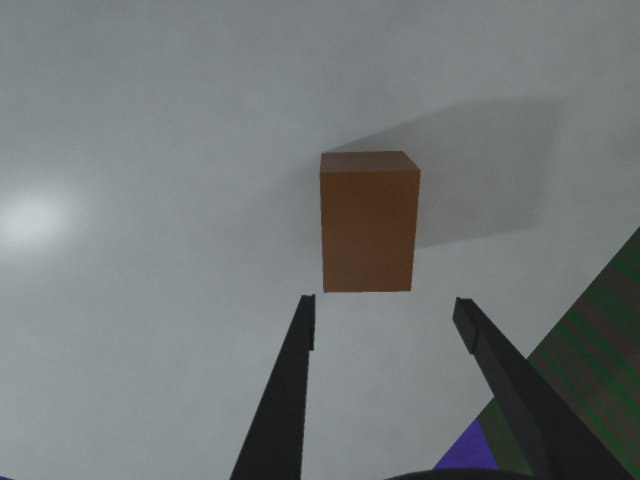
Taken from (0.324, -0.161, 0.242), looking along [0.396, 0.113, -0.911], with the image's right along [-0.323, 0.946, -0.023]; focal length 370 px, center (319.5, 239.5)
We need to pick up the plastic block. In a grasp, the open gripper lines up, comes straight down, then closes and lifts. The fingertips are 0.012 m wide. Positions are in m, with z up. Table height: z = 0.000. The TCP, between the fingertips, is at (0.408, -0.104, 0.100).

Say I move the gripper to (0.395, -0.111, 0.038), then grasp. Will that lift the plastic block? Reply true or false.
true
